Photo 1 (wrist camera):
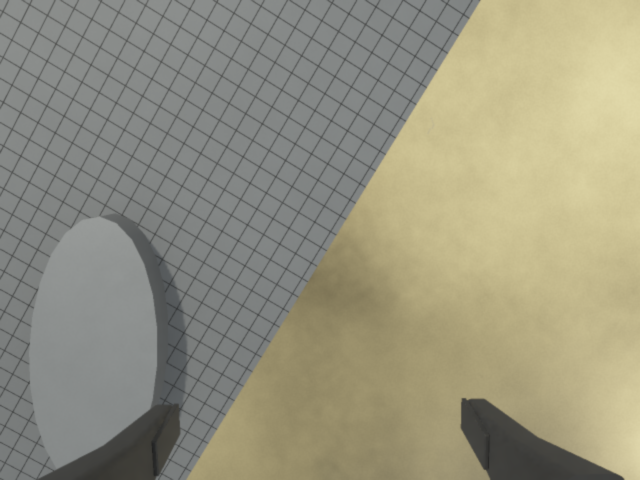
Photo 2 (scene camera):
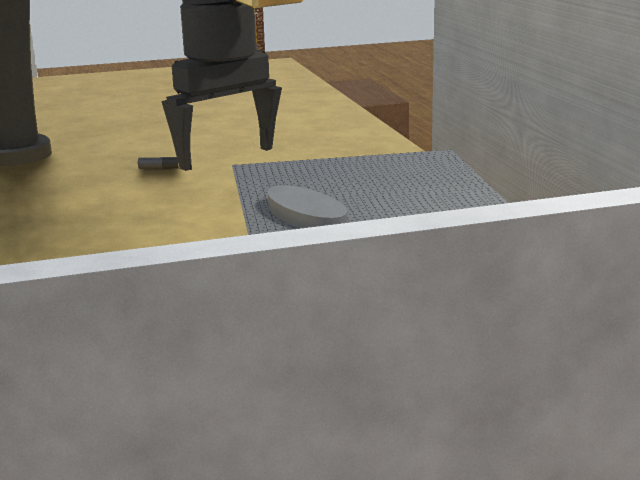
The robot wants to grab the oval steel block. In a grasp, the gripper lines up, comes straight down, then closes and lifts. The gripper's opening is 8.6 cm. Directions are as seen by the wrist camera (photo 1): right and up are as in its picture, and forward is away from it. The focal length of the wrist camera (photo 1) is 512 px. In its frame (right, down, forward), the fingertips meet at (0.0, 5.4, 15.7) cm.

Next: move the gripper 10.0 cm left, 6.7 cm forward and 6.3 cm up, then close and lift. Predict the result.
It slips out as the fingers close.
